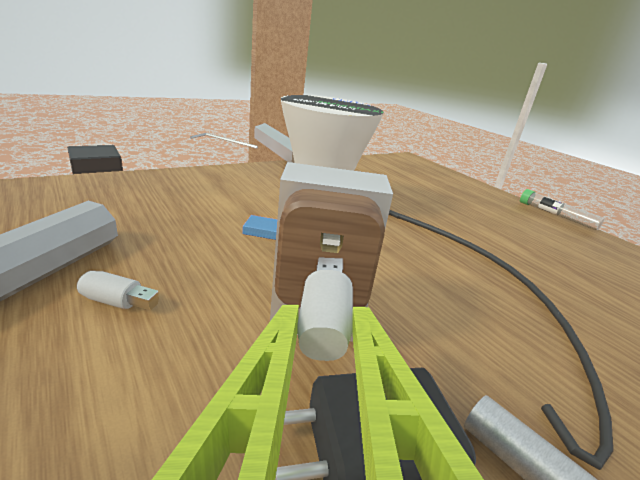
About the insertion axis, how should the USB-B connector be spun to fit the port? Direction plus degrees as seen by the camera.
CW 6°
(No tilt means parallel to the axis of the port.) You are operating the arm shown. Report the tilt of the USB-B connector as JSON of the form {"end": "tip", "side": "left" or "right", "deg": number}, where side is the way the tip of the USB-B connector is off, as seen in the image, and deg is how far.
{"end": "tip", "side": "right", "deg": 2}
